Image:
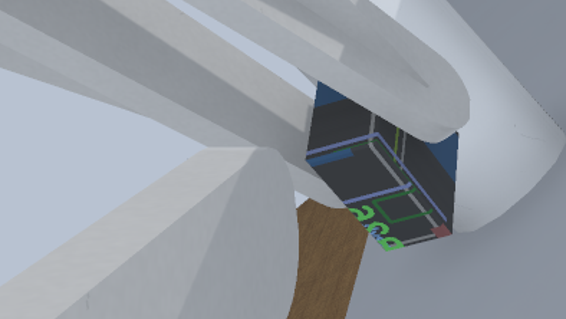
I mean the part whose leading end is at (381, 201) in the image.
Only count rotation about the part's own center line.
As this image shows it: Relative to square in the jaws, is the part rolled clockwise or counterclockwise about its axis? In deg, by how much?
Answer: Clockwise, 21.1 degrees
